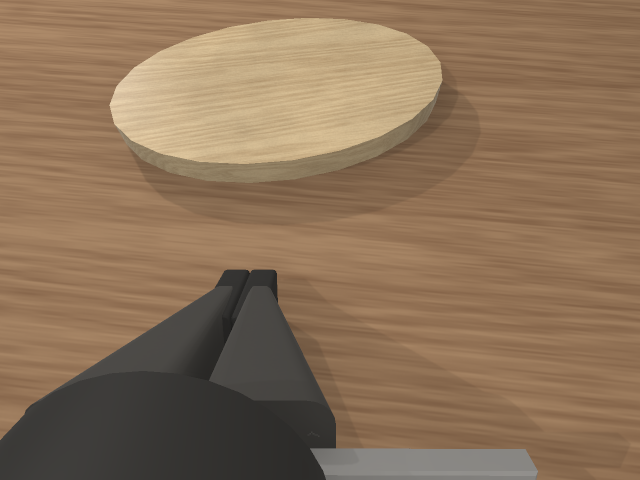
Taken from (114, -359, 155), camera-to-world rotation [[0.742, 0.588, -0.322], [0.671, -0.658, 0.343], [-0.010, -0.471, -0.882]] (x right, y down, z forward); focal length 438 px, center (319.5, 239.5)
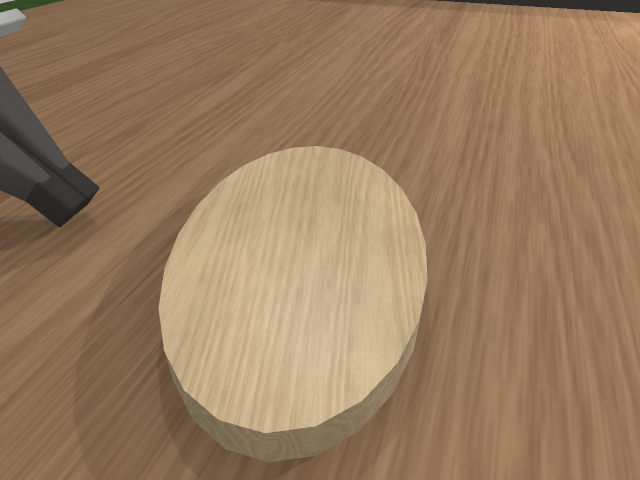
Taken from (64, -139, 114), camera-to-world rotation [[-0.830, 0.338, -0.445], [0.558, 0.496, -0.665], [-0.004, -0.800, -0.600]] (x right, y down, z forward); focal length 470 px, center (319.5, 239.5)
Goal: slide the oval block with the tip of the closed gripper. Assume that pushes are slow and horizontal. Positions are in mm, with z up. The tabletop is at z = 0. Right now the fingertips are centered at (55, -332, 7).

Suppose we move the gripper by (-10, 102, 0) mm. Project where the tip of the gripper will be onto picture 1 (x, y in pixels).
(400, 116)

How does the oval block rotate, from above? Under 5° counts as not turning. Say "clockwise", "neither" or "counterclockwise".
counterclockwise

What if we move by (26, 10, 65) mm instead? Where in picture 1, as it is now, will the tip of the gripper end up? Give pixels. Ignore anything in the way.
(323, 218)
